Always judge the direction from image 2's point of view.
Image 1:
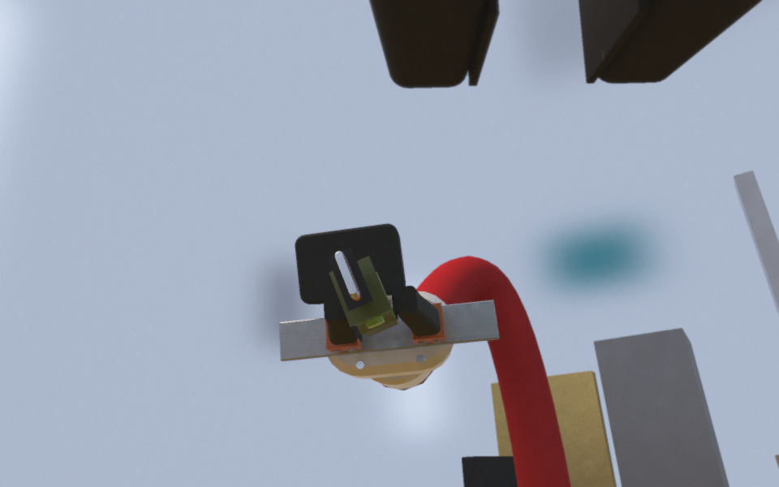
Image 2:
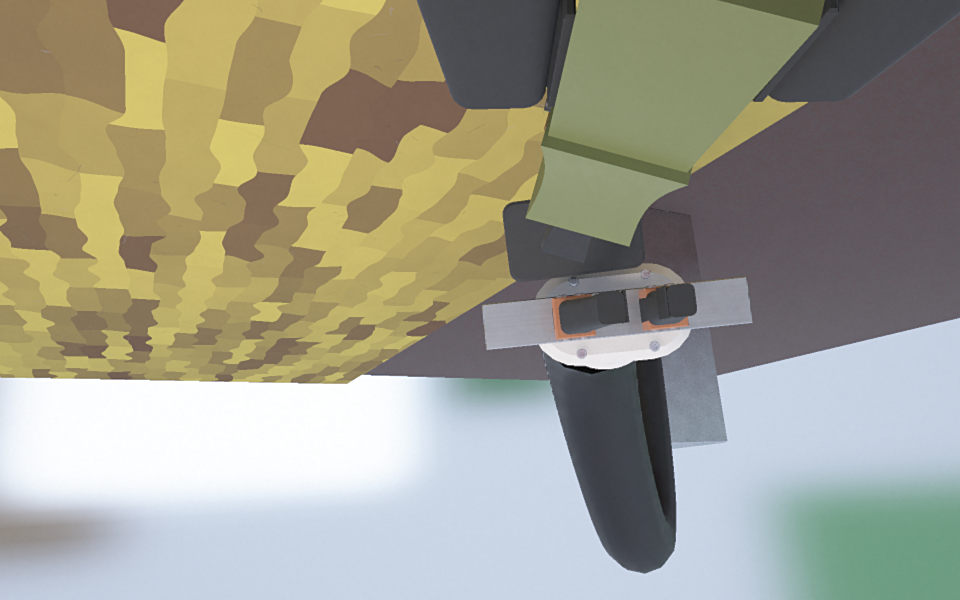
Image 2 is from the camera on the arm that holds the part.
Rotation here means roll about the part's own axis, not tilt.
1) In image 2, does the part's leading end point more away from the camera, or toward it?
away
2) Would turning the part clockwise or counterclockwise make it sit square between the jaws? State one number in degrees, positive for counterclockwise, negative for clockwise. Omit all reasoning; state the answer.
17
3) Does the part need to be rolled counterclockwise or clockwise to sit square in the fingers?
counterclockwise
